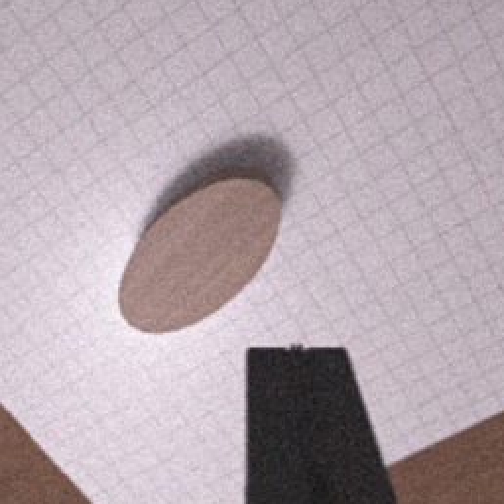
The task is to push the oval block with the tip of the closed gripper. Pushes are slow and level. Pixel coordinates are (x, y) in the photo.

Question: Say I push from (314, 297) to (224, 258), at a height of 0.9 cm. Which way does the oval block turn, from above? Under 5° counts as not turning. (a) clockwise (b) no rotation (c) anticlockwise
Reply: b
